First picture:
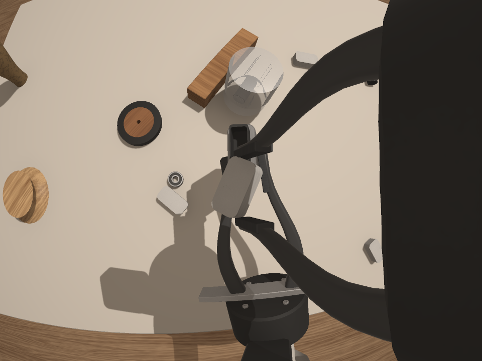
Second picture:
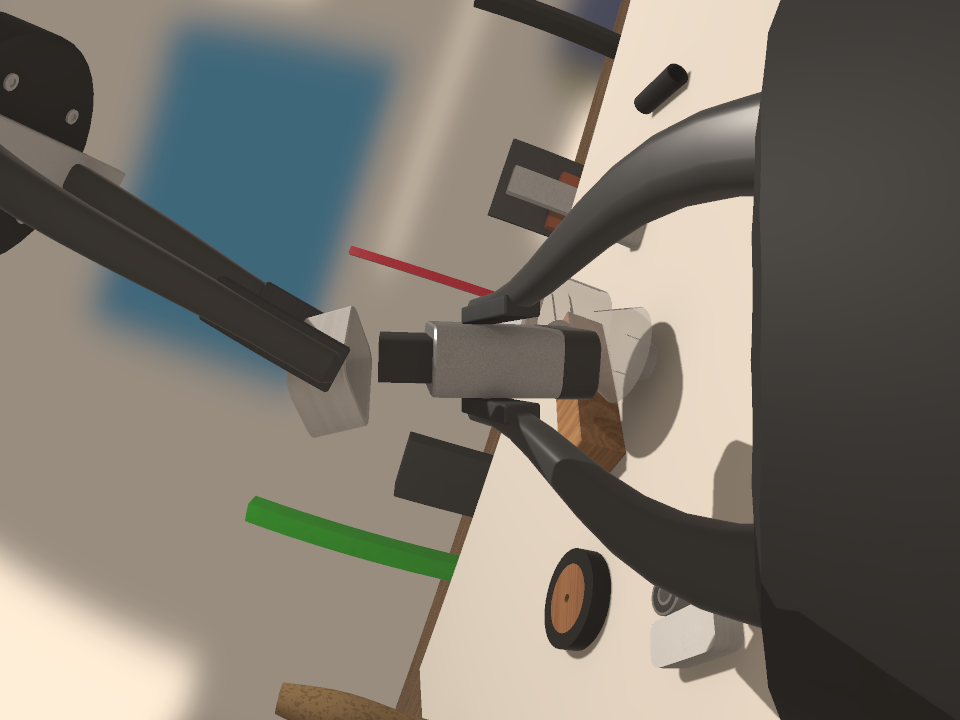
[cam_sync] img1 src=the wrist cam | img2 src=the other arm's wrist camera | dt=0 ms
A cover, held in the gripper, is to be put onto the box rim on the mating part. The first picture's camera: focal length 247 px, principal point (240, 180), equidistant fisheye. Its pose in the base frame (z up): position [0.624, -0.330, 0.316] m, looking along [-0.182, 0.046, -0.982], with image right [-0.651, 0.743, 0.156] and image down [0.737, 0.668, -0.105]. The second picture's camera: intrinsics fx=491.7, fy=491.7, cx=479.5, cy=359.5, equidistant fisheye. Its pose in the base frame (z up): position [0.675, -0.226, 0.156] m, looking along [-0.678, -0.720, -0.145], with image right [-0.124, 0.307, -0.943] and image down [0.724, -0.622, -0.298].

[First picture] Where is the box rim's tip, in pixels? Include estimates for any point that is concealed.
(239, 145)
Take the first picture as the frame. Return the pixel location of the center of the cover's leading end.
(241, 189)
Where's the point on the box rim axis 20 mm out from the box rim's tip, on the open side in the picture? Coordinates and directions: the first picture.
(234, 139)
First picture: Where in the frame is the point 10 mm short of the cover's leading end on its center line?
(234, 187)
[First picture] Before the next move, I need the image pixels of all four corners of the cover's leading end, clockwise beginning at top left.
(240, 159), (265, 168), (243, 220), (219, 208)
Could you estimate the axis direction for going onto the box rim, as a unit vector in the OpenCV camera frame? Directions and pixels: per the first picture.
[0.11, 0.03, 0.99]
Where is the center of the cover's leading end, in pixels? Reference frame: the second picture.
(359, 361)
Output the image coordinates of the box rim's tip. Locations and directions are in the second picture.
(379, 354)
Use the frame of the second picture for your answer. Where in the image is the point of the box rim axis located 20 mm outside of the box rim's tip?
(313, 353)
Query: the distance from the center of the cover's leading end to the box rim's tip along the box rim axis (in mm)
4.4 mm
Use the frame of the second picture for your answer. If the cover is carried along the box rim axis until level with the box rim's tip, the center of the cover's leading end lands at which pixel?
(377, 361)
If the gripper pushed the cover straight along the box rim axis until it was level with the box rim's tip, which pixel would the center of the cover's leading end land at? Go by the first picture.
(242, 189)
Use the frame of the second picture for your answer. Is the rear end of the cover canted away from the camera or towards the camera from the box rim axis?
Away
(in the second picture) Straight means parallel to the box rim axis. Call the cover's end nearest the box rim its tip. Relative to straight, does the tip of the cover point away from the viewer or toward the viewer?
toward
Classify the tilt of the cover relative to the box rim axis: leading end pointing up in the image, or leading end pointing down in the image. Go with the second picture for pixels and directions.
Up
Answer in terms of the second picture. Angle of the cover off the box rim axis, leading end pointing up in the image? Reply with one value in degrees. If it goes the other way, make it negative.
15
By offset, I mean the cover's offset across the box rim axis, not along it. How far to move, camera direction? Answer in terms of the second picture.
28.0 mm away from the camera.
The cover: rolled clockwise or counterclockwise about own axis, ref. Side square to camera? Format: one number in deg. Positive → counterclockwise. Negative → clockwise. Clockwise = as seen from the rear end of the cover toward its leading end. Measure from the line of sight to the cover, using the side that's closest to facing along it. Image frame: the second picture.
-29
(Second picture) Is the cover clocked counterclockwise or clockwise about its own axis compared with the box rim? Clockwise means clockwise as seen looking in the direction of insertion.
Clockwise
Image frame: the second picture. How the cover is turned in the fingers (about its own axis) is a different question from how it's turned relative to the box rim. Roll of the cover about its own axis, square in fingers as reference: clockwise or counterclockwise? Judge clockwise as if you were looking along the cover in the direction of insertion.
Clockwise
